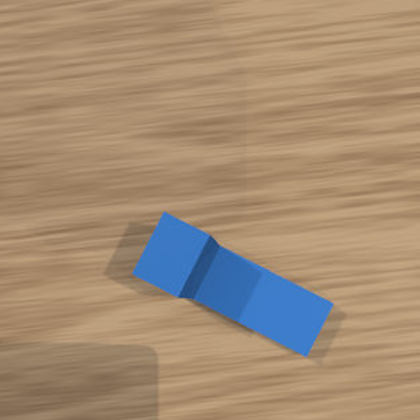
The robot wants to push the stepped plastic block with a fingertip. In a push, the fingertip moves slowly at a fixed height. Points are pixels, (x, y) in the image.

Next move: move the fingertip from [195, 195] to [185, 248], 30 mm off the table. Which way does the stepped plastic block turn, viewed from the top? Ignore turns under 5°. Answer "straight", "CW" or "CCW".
CCW
